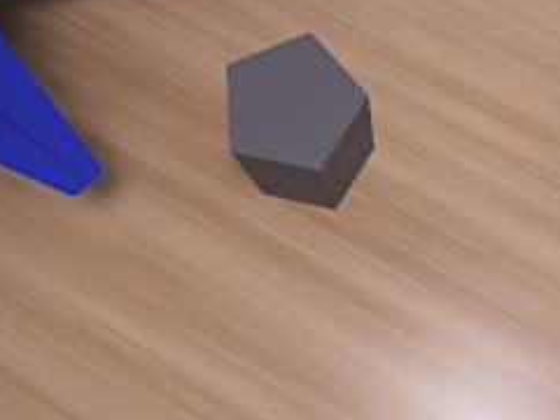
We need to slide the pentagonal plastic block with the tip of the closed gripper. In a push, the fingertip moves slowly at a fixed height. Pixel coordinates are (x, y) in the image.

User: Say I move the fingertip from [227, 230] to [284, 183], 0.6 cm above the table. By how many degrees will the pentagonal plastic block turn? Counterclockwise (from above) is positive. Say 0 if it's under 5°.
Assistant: 0
